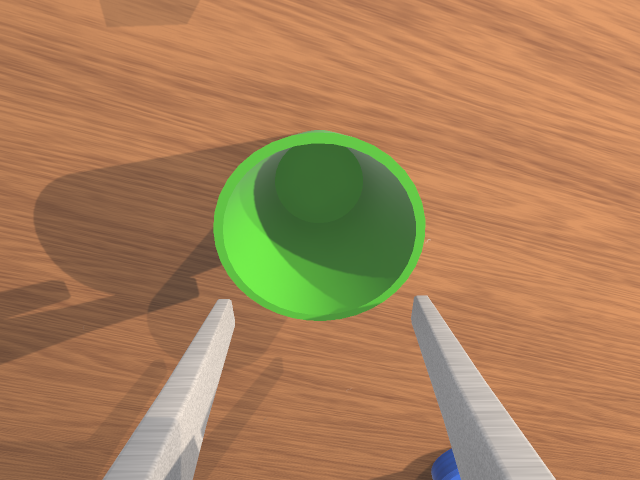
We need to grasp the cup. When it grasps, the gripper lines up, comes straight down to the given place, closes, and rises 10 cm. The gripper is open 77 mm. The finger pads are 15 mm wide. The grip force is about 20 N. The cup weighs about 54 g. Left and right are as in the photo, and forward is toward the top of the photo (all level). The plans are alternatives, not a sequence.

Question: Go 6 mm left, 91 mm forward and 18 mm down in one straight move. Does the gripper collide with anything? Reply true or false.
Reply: true

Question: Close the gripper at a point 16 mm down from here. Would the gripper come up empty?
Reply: Yes.
